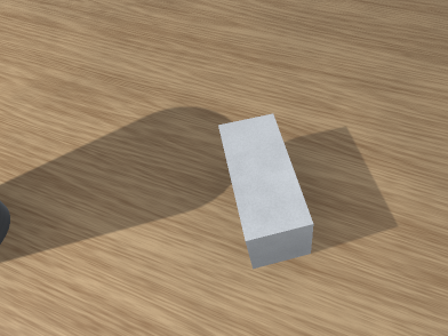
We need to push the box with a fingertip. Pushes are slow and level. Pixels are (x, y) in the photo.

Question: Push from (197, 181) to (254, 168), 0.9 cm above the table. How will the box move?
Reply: It slides, and turns clockwise by about 25° (seen from above).
